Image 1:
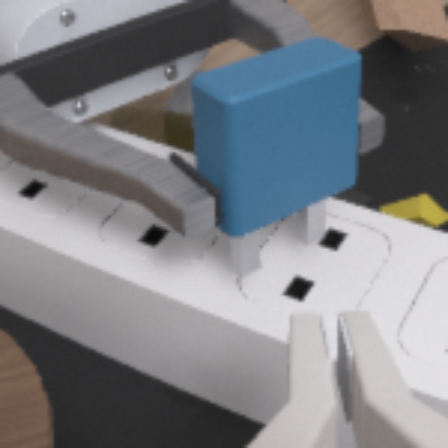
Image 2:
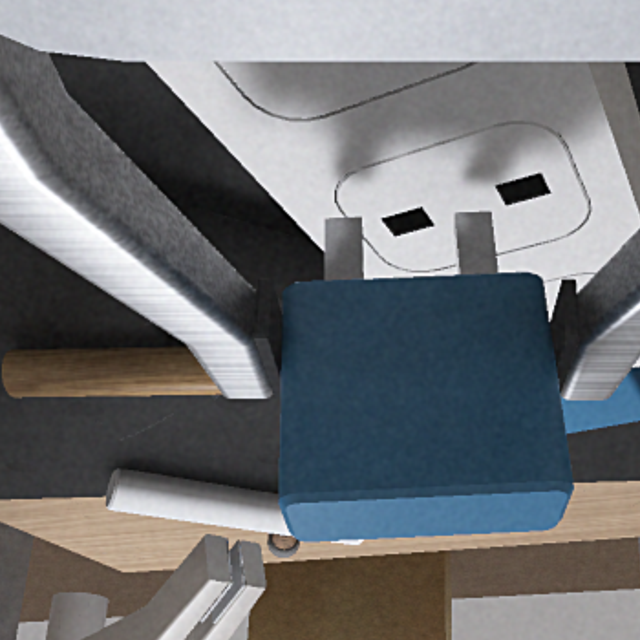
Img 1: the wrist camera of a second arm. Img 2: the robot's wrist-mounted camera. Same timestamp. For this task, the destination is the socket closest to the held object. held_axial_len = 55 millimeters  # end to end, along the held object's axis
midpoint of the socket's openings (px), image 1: [316, 263]
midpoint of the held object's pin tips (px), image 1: [279, 255]
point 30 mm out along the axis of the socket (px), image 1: [320, 175]
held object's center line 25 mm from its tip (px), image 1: [279, 174]
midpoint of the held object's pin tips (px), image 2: [407, 220]
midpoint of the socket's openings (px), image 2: [463, 206]
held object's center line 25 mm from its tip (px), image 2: [415, 342]
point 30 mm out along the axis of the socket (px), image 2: [467, 355]
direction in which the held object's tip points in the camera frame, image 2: [-0.05, -0.89, 0.45]
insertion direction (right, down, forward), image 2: [0.01, -0.93, 0.37]
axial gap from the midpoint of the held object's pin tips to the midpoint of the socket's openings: 5.9 mm
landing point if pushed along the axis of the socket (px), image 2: [408, 192]
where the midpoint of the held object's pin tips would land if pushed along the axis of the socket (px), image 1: [279, 271]
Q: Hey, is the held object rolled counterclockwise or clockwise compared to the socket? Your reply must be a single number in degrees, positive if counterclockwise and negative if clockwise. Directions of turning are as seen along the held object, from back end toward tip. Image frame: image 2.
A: -24
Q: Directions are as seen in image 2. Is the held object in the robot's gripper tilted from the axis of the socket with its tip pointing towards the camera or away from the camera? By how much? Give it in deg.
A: 5° away
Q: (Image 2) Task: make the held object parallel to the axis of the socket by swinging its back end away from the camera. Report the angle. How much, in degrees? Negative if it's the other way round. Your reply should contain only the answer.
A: 5
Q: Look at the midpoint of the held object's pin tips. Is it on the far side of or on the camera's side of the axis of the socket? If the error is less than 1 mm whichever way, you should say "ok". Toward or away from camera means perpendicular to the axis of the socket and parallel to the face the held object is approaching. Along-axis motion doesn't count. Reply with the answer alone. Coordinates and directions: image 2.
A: camera's side
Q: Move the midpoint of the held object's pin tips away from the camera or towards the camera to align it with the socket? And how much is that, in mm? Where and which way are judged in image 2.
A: 4.1 mm away
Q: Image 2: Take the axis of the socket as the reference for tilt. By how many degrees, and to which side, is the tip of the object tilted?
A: 3° to the left
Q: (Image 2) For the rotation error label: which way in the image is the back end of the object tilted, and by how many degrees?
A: Right, 3°
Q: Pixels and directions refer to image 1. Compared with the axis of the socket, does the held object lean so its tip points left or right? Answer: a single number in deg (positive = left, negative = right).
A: -1
